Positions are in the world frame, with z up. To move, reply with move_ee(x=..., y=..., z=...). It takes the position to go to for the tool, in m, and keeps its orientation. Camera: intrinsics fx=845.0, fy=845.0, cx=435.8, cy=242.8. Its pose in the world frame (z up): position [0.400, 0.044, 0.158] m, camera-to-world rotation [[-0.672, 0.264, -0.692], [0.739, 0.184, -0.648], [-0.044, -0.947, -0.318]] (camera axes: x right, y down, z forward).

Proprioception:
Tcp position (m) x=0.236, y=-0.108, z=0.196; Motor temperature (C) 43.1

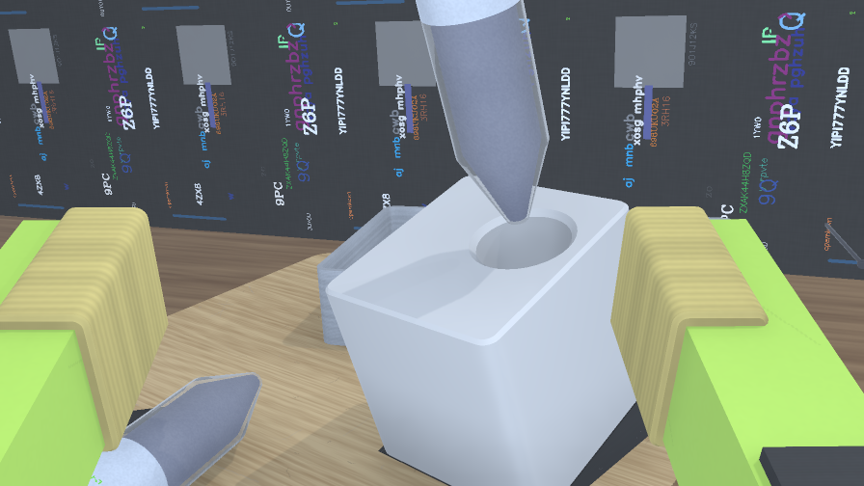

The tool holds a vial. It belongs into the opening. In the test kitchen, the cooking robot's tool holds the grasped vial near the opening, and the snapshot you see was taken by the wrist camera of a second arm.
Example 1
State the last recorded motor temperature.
43.1 C
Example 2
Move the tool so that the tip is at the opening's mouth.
move_ee(x=0.232, y=-0.109, z=0.189)
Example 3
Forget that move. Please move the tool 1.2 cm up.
move_ee(x=0.236, y=-0.108, z=0.208)
